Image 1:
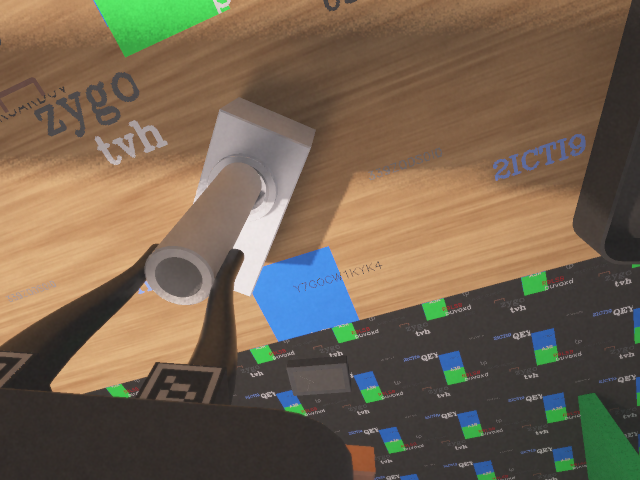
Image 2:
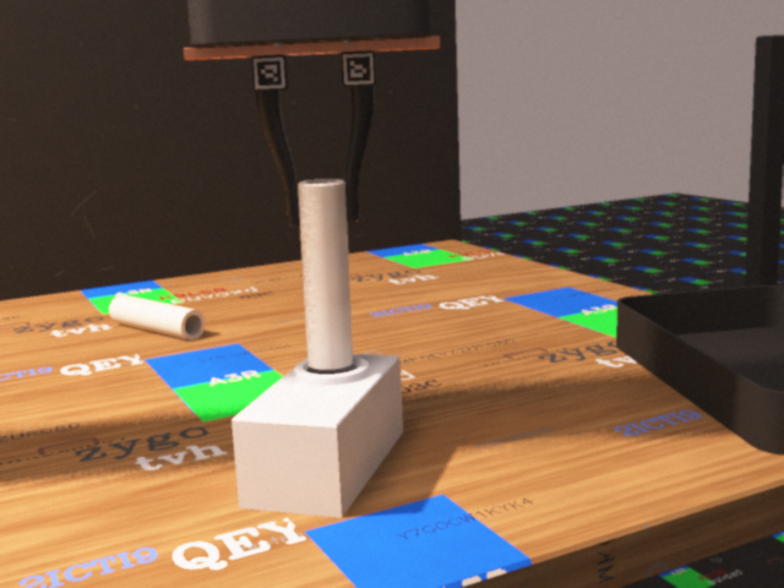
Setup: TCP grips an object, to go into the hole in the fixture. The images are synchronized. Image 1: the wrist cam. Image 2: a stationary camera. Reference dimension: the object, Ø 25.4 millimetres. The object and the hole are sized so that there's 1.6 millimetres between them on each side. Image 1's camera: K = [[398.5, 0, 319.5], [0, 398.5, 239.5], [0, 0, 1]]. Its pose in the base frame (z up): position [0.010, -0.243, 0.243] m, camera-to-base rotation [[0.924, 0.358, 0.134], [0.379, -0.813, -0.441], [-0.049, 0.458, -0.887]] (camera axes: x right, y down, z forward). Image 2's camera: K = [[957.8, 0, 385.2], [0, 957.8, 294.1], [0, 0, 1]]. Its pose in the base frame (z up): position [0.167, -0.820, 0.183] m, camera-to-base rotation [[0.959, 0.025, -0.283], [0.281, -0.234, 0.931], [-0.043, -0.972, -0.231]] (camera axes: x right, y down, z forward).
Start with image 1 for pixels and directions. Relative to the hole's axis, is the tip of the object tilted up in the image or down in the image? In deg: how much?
0°
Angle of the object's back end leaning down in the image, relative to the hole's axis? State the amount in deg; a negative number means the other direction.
0
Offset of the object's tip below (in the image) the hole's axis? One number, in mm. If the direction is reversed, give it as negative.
-4.4
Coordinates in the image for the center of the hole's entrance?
(241, 190)
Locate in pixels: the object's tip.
(240, 183)
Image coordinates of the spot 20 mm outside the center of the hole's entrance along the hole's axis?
(233, 203)
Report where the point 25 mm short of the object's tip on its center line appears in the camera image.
(229, 199)
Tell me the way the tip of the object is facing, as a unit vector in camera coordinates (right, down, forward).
[0.04, -0.46, 0.89]
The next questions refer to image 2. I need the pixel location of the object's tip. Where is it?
(330, 362)
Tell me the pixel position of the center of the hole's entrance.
(331, 365)
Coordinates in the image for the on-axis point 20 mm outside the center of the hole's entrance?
(329, 331)
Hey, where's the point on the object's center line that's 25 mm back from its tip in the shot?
(328, 319)
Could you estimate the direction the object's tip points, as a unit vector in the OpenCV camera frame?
[0.03, 0.97, 0.23]
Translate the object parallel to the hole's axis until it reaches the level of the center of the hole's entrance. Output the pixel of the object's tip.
(330, 363)
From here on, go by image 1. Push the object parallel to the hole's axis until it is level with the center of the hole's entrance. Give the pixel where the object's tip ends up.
(240, 183)
